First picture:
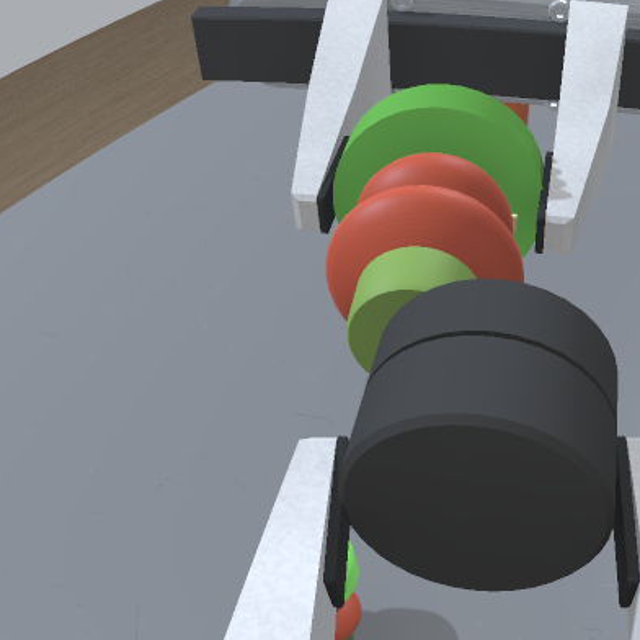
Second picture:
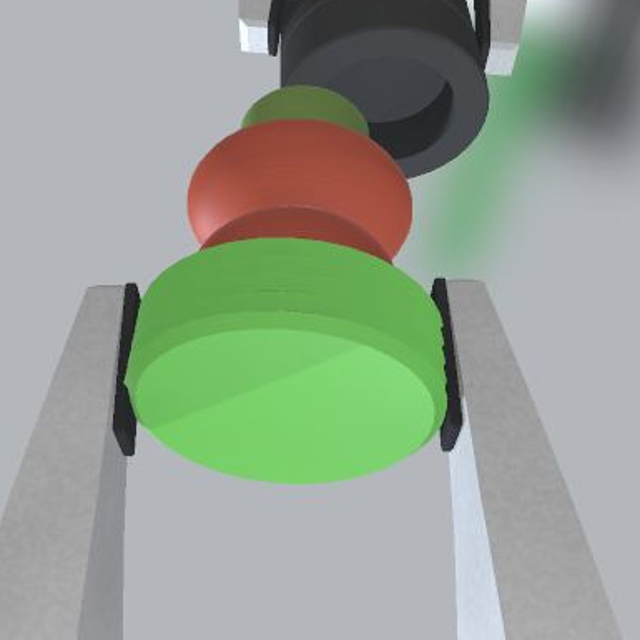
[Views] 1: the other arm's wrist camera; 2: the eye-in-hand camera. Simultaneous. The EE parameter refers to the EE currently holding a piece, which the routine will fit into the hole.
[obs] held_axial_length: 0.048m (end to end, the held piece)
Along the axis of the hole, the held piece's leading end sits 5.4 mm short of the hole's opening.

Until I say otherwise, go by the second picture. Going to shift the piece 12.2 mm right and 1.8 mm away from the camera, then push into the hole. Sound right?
Not yet. Swing the piece's tail end 3° right and 2° away from the camera, pivoting on its tip. Then make that move, and guide it straight in.
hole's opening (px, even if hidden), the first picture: (496, 373)
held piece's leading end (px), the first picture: (412, 342)
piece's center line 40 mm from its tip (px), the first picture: (439, 195)
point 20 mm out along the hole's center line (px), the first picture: (511, 282)
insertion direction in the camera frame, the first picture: [-0.12, 0.64, -0.76]
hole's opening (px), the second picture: (385, 111)
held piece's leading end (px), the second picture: (305, 132)
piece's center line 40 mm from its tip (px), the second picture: (288, 360)
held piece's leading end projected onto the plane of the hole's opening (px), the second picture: (304, 108)
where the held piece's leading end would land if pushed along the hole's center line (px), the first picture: (404, 368)
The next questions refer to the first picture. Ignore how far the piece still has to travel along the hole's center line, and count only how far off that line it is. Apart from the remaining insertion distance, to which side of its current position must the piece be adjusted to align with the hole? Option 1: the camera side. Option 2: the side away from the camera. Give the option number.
1
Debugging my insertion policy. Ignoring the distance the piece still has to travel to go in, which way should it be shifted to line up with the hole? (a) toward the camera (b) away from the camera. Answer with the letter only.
a
